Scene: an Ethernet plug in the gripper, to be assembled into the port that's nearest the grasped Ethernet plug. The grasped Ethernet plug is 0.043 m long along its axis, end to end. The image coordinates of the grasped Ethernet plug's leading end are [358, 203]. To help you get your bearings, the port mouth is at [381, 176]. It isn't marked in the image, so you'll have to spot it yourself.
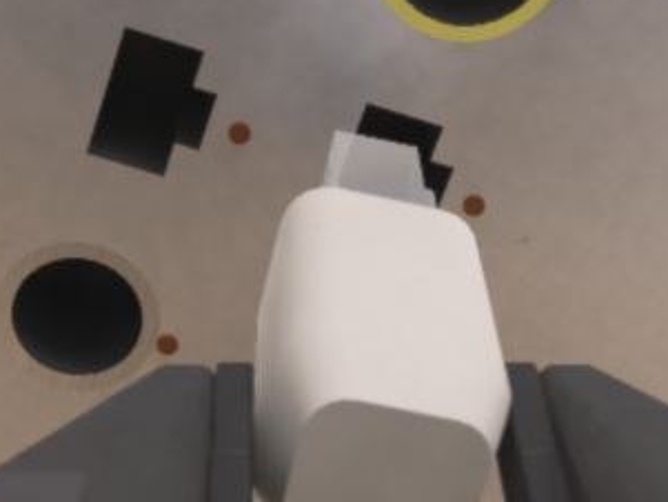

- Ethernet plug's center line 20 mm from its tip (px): [368, 314]
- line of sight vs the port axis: 22.2 degrees
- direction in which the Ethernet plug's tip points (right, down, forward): [0.00, -0.41, 0.91]
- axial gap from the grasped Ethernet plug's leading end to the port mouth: 12.7 mm
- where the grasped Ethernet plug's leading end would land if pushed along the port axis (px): [353, 146]

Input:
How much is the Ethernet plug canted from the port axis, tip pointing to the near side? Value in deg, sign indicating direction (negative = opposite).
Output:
0.0

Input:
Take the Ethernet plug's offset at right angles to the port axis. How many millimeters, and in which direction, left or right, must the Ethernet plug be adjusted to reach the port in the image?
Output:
2.2 mm, right

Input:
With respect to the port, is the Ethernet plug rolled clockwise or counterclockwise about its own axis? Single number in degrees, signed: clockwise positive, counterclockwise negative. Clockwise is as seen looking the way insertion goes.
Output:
-5.4

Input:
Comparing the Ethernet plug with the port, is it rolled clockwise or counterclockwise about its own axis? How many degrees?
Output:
5.4 degrees counterclockwise

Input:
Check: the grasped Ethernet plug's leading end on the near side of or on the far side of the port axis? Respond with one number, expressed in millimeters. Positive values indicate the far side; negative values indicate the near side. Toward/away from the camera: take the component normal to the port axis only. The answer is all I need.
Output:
-3.1
